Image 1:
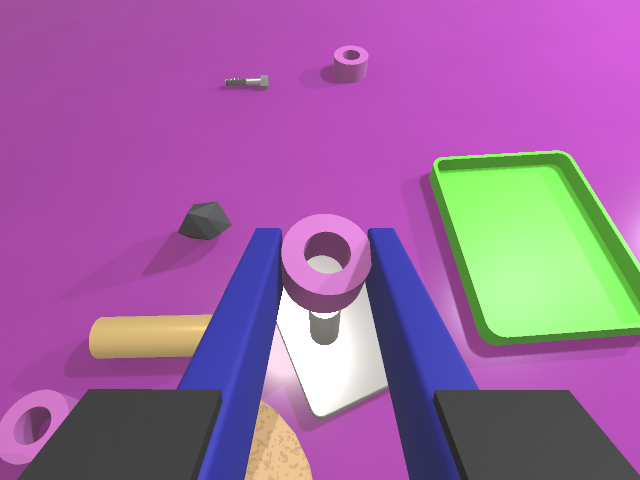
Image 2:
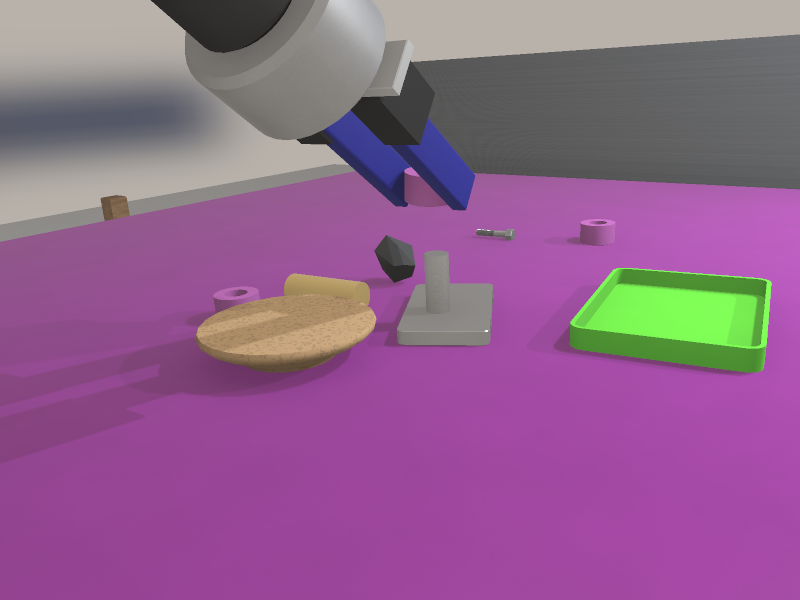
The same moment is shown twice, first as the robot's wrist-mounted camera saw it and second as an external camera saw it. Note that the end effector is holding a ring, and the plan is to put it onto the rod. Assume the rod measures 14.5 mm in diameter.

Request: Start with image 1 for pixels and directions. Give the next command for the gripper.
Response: Tilt the ring's top 5.1° left and 3.7° to the far side, pivoting on its bottom. Shift the ring 1 mm right and 4 mm to the far side. Then slide it straight on.
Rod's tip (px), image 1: [324, 302]
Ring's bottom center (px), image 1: [322, 274]
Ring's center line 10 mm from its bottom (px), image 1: [325, 261]
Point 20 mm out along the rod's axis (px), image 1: [324, 280]
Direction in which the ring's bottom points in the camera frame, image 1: [-0.08, 0.50, 0.86]
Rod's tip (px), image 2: [436, 253]
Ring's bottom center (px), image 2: [429, 200]
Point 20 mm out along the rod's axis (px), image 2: [435, 219]
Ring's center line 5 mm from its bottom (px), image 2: [429, 191]
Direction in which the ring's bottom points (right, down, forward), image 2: [0.01, 0.91, 0.40]
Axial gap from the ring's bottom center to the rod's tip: 32 mm
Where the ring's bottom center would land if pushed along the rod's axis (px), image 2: [431, 254]
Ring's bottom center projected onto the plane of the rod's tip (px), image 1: [322, 310]
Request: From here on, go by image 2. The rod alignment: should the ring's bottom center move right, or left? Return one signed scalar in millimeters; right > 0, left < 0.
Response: 3
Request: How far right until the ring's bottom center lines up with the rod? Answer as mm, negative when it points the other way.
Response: 3
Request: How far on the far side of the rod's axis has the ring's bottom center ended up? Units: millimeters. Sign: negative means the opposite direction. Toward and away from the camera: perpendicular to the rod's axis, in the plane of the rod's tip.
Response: -3
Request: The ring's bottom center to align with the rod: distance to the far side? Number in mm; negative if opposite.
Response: 3
